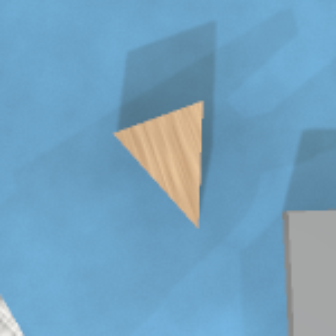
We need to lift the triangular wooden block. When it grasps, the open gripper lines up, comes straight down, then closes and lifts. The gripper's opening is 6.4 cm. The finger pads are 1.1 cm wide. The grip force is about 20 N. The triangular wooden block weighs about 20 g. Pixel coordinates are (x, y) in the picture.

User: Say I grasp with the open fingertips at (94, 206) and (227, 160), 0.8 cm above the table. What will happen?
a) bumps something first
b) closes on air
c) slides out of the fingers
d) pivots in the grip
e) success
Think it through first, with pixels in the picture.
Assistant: Way in: clear.
The fingers overlap it by 2.2 cm from their tips.
Width at the pads: 2.2 cm
Once gripped, the pads press on it about 20° from head-on.
Weight: about 20 g
Center of mass: (171, 155), 1.0 cm horizontally from the middle of where it's gripped
The pads can hold that.
Answer: e
